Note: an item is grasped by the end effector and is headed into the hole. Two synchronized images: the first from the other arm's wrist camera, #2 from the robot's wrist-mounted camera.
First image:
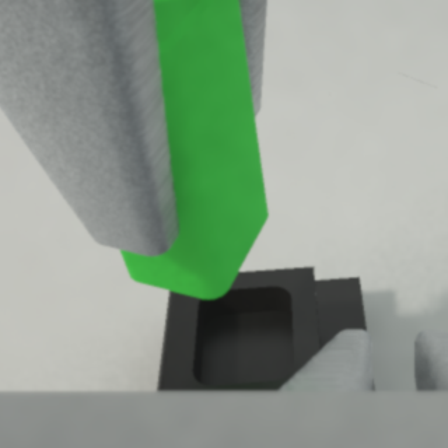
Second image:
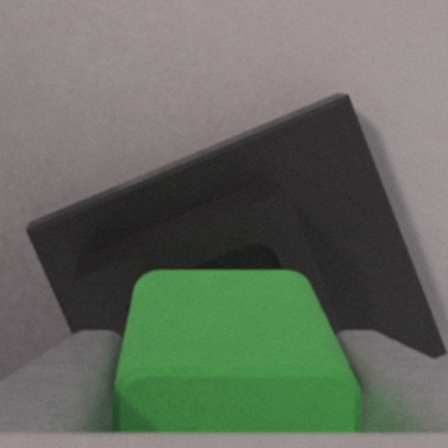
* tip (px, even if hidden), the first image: x=202, y=244
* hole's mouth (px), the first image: x=244, y=332
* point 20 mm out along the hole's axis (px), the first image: x=230, y=263
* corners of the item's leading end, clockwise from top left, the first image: x=186, y=193, x=268, y=212, x=219, y=301, x=129, y=279
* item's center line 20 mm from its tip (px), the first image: x=179, y=156
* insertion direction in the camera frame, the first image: [0.00, 0.68, 0.73]
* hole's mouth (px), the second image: x=217, y=324
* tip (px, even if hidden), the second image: x=222, y=335
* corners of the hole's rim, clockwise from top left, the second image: x=118, y=298, x=268, y=235, x=315, y=349, x=167, y=411
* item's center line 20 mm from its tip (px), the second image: x=227, y=379
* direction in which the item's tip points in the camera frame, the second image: [0.00, -0.20, 0.98]
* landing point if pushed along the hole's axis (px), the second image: x=208, y=299
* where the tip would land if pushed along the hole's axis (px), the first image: x=223, y=333
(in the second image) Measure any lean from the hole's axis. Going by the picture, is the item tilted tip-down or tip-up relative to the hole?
tip-up
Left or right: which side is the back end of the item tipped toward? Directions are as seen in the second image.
Left
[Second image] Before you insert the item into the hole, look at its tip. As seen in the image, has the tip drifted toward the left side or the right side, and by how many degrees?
The right side, 3 degrees
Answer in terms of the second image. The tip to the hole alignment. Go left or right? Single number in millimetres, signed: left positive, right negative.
-1.5
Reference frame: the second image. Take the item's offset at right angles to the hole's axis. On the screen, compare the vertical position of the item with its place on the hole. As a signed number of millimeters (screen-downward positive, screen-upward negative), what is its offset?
-4.0 mm
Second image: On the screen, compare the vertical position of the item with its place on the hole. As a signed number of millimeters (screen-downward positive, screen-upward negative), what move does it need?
+4.0 mm
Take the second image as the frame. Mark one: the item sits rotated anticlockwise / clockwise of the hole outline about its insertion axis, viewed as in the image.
clockwise
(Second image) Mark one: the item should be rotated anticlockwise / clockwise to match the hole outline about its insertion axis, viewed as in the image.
anticlockwise
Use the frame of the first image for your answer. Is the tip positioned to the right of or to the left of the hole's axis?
left
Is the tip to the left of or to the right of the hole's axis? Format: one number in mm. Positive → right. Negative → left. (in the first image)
-4.2
